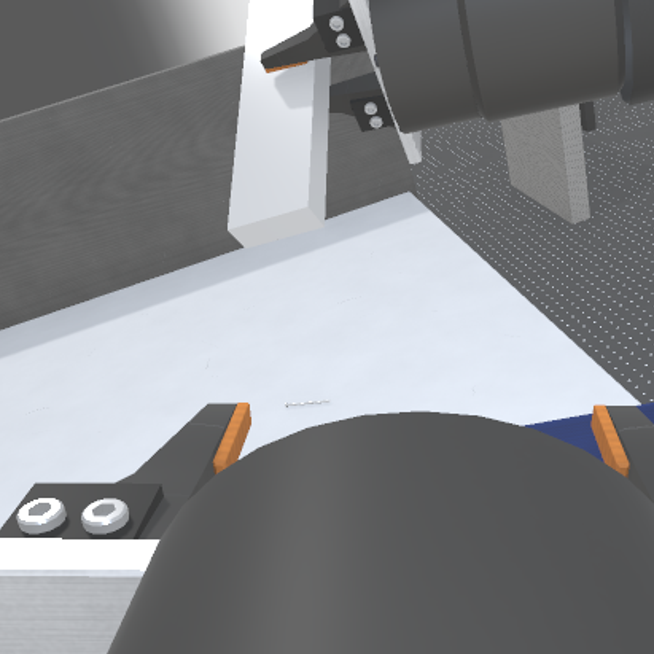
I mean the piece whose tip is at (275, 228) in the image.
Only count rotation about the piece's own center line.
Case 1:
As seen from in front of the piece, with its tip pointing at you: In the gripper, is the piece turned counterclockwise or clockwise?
Counterclockwise

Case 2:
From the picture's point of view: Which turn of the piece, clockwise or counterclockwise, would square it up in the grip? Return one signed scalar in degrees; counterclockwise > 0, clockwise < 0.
-7.2

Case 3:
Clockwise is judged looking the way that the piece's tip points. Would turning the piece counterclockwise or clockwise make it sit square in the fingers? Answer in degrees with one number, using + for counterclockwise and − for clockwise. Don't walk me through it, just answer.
7.2

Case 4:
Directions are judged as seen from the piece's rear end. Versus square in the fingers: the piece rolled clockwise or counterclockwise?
Clockwise
